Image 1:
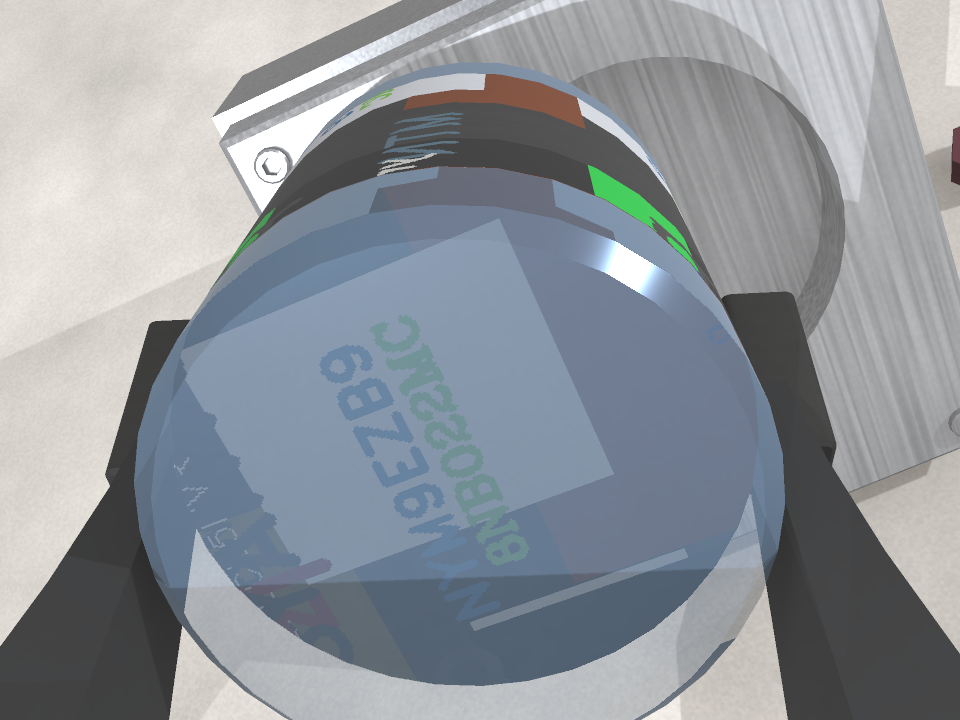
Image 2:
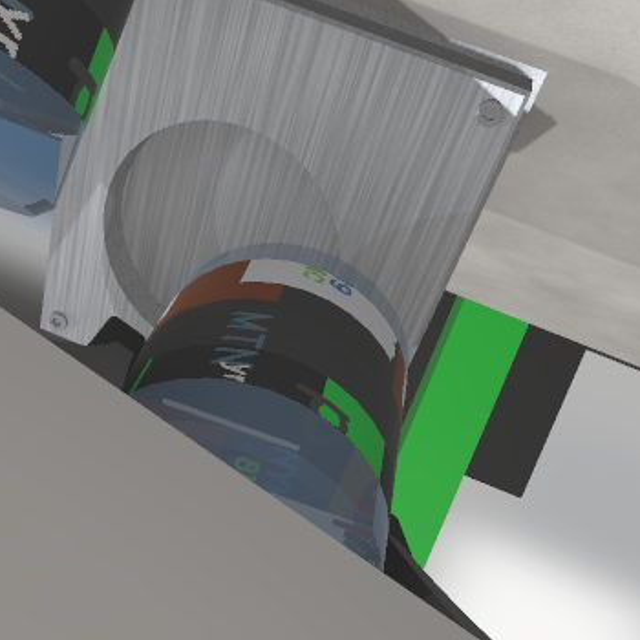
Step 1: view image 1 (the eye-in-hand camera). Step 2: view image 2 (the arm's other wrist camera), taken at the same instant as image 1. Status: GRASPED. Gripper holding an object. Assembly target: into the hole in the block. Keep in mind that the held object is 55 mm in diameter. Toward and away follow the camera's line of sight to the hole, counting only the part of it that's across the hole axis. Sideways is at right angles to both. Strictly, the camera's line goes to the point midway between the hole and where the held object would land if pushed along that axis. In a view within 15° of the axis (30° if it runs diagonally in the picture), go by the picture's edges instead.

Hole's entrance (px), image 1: (654, 254)
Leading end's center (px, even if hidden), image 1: (477, 265)
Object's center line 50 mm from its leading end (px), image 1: (463, 439)
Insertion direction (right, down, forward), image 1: [-0.07, -0.40, 0.91]
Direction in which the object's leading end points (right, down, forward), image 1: [0.02, -0.41, 0.91]
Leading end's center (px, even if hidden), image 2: (285, 353)
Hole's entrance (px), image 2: (217, 250)
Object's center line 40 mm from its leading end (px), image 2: (244, 465)
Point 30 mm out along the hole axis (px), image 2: (167, 305)
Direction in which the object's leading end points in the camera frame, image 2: [0.22, -0.58, 0.78]
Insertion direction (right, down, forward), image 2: [0.29, -0.53, 0.79]
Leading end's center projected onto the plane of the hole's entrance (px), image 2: (295, 334)
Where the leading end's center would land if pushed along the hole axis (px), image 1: (472, 243)
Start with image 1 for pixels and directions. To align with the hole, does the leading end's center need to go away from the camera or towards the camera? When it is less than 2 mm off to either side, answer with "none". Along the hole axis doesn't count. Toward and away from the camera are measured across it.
Away
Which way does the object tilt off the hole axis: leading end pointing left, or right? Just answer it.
Right
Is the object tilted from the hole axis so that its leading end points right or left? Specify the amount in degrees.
Right, 5°
